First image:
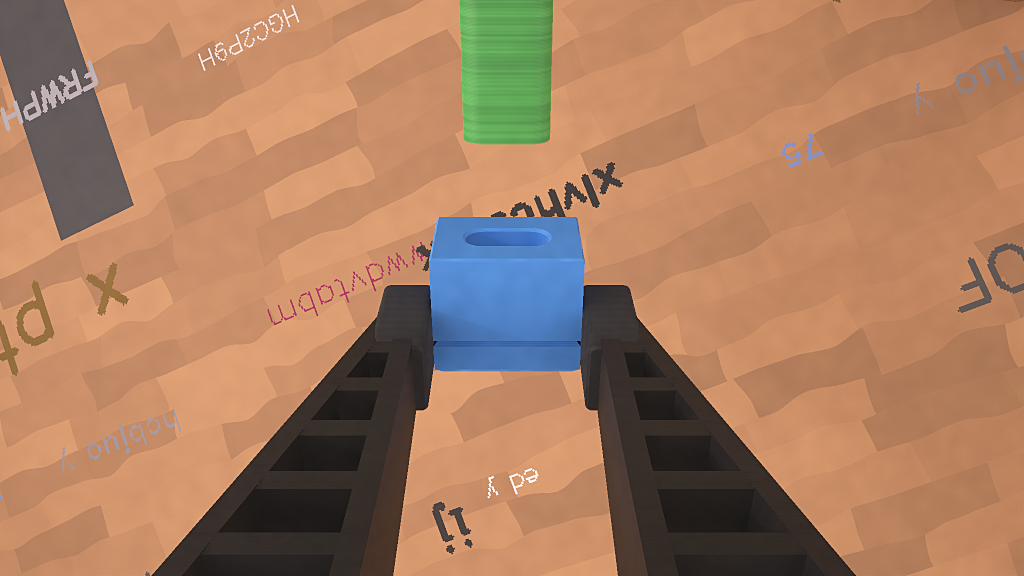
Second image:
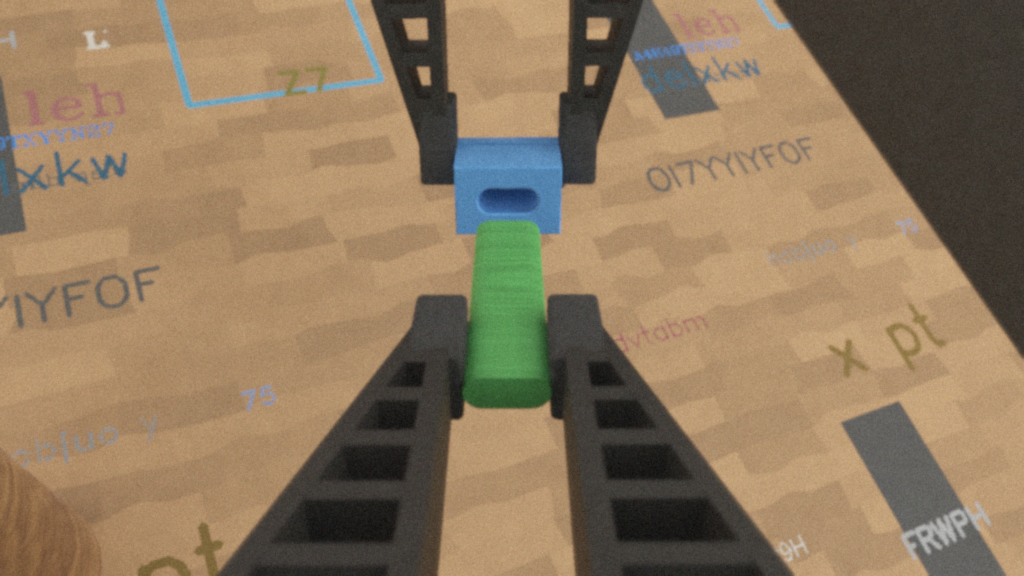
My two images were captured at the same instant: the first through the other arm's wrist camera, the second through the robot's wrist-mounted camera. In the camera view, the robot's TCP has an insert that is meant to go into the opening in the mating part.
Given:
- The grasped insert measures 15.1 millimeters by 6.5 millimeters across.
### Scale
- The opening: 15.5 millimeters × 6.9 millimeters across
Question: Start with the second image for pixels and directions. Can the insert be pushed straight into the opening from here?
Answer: Yes. It's lined up and straight, so slide it straight in.
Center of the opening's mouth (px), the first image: [507, 236]
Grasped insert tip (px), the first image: [506, 138]
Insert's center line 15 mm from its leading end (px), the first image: [506, 51]
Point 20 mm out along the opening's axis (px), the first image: [506, 132]
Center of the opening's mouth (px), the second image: [508, 201]
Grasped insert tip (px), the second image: [507, 233]
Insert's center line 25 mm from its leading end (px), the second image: [507, 283]
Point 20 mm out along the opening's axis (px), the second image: [507, 234]
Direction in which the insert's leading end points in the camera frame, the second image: [0.00, -0.48, 0.88]
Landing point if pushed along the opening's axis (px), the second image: [508, 201]
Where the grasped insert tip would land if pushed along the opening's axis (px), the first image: [507, 236]
